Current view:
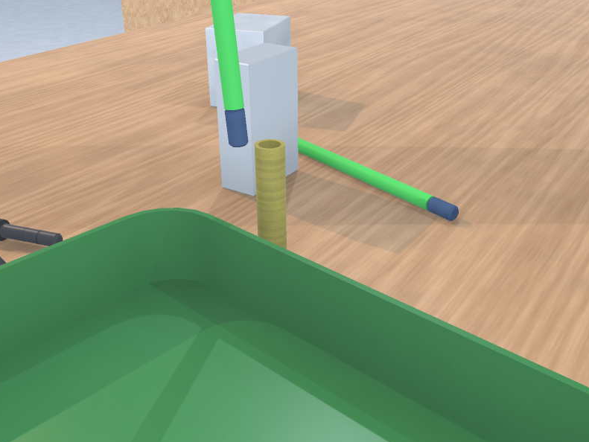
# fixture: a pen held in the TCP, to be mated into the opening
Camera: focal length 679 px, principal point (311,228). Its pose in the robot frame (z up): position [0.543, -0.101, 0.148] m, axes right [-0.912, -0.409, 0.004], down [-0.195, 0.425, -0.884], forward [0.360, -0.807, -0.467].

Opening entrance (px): (269,144)
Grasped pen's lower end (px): (238,145)
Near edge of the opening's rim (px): (270,148)
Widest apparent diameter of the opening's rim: 23 px
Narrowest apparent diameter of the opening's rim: 8 px
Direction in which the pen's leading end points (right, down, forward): [0.08, 0.91, 0.40]
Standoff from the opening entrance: 1.4 mm
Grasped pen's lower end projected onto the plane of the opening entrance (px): (239,148)
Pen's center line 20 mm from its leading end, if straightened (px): (236,95)

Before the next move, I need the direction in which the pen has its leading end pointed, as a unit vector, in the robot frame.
[-0.10, 0.03, -0.99]

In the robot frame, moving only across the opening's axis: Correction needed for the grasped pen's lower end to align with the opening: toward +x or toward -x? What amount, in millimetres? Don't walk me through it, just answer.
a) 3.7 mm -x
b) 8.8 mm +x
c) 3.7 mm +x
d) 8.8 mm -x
d

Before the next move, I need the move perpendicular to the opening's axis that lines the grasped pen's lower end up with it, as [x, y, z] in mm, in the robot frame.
[-8.8, -9.3, 0.0]

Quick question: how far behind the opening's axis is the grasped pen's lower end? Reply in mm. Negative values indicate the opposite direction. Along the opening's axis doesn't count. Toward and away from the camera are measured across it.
-3.9

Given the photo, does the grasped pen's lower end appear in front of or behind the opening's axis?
In front

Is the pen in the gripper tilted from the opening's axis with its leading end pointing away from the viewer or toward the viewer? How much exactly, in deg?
4.3° toward
